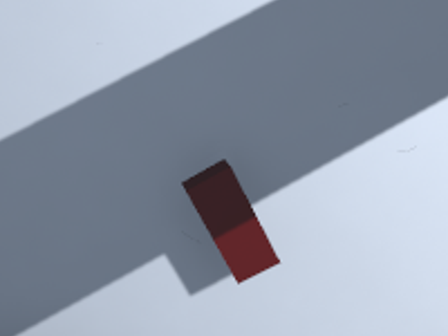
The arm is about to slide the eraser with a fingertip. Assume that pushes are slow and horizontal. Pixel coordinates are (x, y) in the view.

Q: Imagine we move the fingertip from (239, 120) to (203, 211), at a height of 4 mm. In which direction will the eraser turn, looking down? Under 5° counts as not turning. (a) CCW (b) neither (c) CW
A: a
